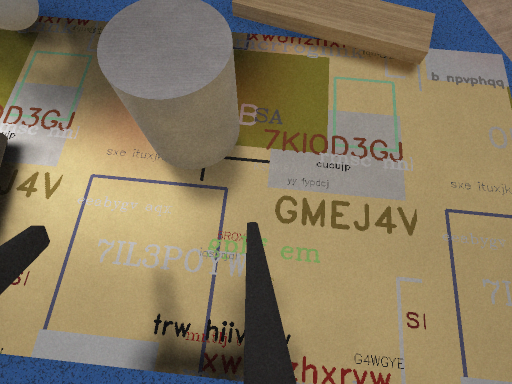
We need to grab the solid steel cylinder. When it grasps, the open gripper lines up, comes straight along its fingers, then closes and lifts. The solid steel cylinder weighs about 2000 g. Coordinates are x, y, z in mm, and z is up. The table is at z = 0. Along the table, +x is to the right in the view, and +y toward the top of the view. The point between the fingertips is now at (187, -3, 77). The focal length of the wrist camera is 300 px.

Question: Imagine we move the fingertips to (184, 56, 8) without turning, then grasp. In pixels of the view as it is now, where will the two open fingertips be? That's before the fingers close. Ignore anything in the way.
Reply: (132, 166) and (246, 165)

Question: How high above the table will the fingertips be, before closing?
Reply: 8 mm

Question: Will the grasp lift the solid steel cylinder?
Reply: No

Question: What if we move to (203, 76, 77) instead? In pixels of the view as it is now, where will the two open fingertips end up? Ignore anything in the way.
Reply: (121, 65) and (282, 63)
